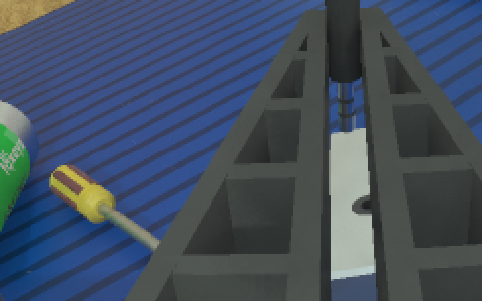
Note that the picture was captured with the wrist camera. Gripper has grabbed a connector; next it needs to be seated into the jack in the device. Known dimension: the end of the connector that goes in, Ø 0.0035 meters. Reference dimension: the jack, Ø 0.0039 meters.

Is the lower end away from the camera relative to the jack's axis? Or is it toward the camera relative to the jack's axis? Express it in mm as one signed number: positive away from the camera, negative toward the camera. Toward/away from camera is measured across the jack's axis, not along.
-5
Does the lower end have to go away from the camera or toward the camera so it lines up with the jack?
away
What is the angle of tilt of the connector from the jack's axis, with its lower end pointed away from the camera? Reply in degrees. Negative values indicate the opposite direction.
2
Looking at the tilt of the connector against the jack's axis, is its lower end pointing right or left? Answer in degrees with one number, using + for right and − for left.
-11
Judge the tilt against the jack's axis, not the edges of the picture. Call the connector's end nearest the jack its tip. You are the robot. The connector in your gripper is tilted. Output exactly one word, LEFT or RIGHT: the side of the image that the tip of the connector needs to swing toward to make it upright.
RIGHT
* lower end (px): (347,130)
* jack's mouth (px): (368,204)
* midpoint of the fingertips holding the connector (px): (343,36)
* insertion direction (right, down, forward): [0.23, 0.89, 0.39]
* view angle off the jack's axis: 53°
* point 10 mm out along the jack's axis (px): (359,171)
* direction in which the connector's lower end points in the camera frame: [0.04, 0.91, 0.42]
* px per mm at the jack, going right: 4.1
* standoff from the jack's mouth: 25 mm
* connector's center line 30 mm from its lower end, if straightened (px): (314,8)
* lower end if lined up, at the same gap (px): (345,120)
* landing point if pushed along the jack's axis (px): (371,215)
